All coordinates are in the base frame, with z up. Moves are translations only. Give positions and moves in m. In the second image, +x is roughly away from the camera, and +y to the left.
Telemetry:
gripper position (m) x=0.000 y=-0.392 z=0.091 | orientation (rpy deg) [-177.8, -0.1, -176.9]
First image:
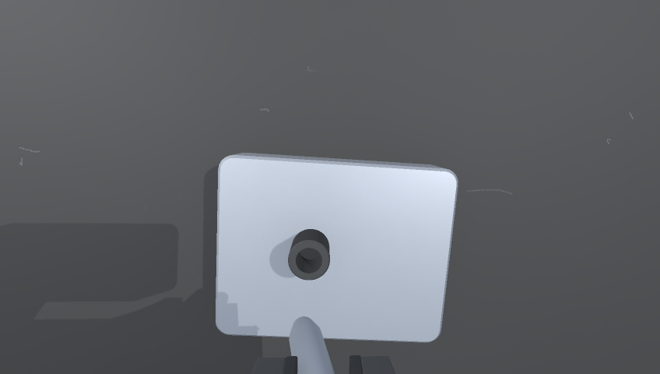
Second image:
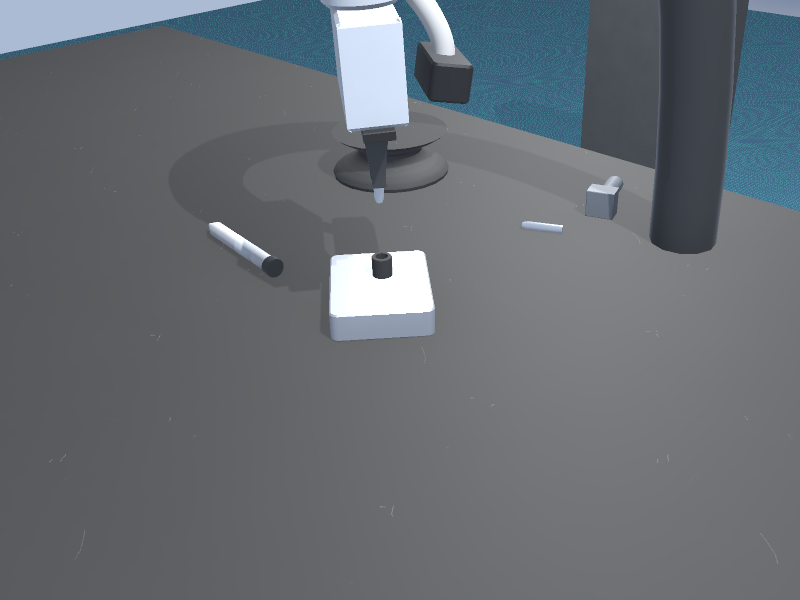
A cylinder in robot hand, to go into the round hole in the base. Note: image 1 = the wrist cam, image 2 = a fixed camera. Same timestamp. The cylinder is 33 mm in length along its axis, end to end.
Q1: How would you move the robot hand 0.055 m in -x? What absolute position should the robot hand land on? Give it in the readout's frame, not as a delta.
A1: x=-0.055 y=-0.392 z=0.091
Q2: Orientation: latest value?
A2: [-177.8, -0.1, -176.9]
